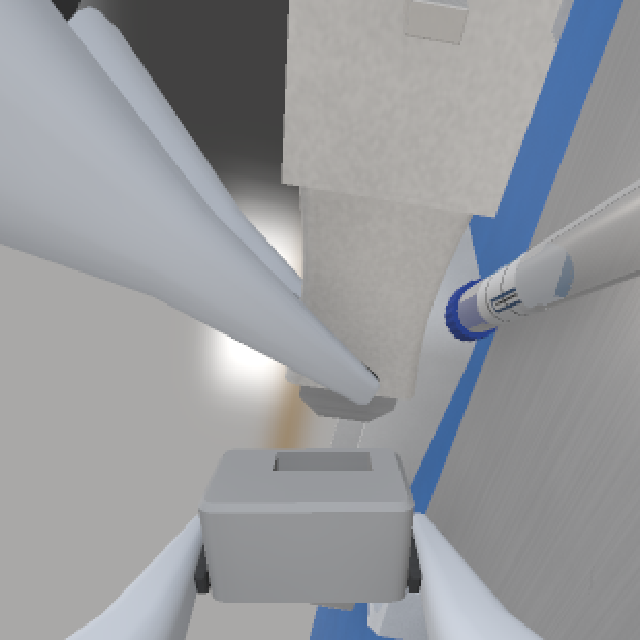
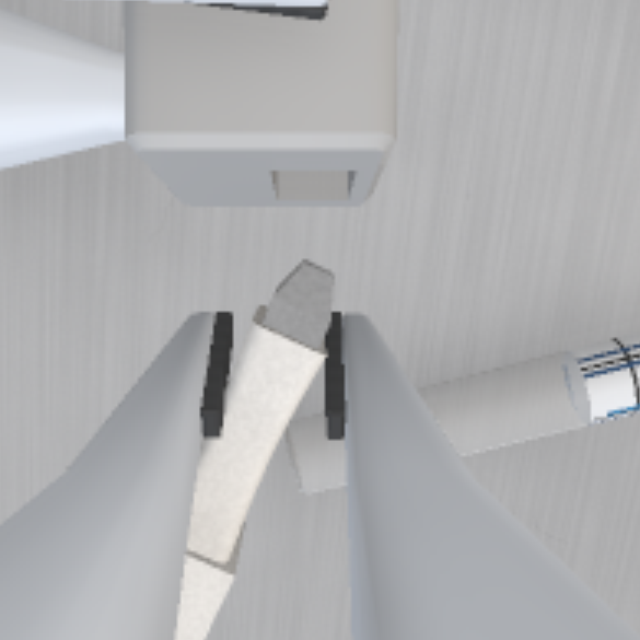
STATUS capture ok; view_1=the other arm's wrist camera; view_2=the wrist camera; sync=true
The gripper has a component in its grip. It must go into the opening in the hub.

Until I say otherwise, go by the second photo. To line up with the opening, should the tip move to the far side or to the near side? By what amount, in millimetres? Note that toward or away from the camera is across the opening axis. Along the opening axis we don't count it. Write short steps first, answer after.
The second photo: tip at (318, 267), opening at (312, 187)
The first photo: tip at (343, 411), opening at (322, 461)
Let g be the gap along the axis, d the offset away from the second photo's camera, and s the offset to the right in the second photo
s ≈ 0.9 mm
In the second photo it looks 10.3 mm out along the axis: 0.98 g + 0.18 d = 10.3
In the first photo it looks 4.1 mm across the axis (right is positive): 1.0 d + 0.01 s = 4.1
Solving: g = 9.8 mm, d = 4.1 mm
Answer: 4.1 mm to the near side
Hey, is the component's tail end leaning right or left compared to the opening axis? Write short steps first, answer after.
Tip at (318, 267)
30 mm back along its center line: (226, 465)
If it were straight, that would be at (316, 492)
The difference has a component of 91.5 px left
At about 7.31 px/mm, that's 91.5 / 7.31 = 12.5 mm
Its tail end leans asin(12.5 / 30) = 25° that way, so its tip points right
Answer: left
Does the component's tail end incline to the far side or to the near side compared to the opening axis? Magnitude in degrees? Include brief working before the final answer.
If it were straight, the component would be seen about 85° from end-on
It's seen about 92° from end-on
Its tail end leans 92 - 85 = 7° to the far side, so its tip points to the near side
Answer: 7 deg to the far side
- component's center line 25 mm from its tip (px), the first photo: (368, 283)
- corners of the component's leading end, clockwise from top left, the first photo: (320, 400), (368, 407), (367, 422), (318, 415)
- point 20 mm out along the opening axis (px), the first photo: (321, 356)
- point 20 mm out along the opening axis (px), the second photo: (311, 345)
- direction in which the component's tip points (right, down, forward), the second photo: [0.42, -0.89, -0.19]
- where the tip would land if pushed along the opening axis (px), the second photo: (319, 193)
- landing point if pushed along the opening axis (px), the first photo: (343, 459)
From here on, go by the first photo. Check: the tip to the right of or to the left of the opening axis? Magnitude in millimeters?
4.1 mm right
